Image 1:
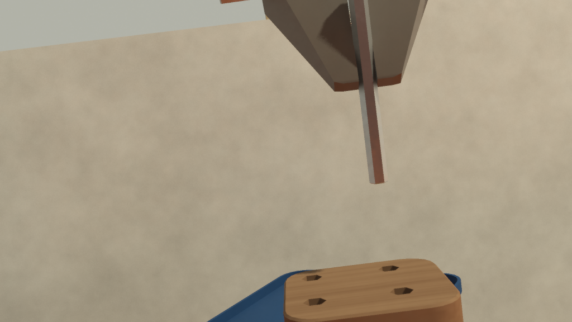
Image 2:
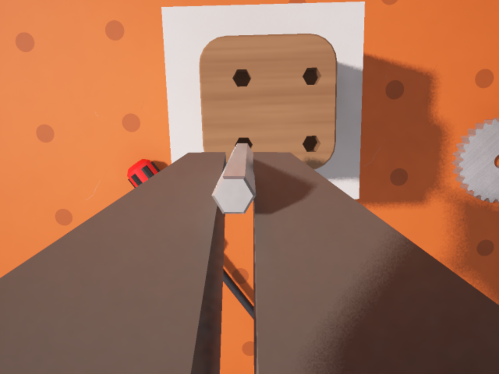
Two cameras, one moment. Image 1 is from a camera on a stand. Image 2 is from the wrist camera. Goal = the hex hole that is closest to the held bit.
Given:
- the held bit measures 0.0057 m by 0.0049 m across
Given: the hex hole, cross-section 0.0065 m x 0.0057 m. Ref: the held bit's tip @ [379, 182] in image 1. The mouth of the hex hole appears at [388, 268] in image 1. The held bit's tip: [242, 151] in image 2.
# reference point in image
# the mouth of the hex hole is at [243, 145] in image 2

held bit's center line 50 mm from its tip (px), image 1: [359, 16]
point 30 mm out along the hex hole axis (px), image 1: [377, 172]
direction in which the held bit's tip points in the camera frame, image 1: [0.13, 0.99, 0.10]
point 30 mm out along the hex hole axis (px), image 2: [242, 154]
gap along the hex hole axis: 27 mm
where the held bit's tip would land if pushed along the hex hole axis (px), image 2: [243, 144]
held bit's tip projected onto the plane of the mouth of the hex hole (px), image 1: [388, 268]

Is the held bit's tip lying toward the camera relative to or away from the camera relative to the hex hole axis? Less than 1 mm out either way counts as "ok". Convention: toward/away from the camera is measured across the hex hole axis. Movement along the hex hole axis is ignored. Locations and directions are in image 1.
ok

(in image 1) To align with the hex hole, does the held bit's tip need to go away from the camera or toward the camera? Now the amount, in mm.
0 mm

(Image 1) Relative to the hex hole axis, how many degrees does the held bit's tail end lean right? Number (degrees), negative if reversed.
0

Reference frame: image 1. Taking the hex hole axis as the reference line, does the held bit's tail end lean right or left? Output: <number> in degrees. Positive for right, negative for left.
0

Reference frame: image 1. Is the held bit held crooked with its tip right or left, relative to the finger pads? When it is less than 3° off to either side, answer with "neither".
neither

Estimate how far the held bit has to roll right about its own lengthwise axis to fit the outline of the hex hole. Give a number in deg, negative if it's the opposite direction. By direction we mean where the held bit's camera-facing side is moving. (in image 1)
1

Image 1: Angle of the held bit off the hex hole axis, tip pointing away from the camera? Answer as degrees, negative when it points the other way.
0
